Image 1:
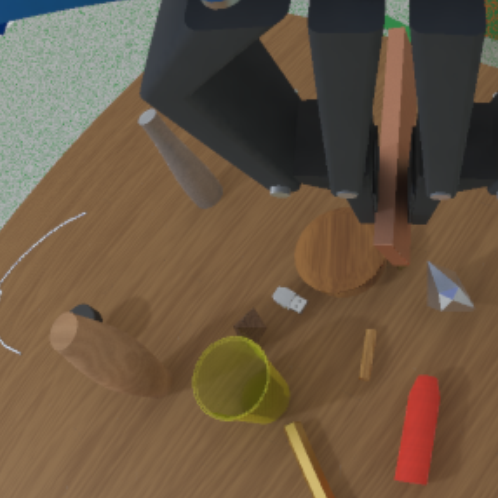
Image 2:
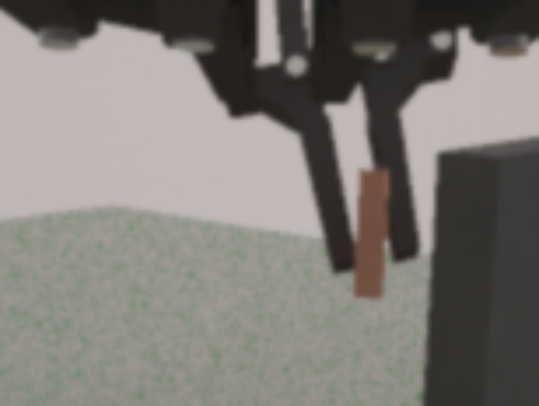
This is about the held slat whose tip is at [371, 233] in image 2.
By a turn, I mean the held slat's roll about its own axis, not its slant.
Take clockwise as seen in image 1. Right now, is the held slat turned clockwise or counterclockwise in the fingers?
Counterclockwise

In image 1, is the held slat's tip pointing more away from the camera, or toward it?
Away

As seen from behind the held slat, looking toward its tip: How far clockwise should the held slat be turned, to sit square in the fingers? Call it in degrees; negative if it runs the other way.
13.2

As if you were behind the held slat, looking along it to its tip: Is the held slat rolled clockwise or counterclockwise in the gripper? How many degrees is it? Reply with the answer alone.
13.2° counterclockwise
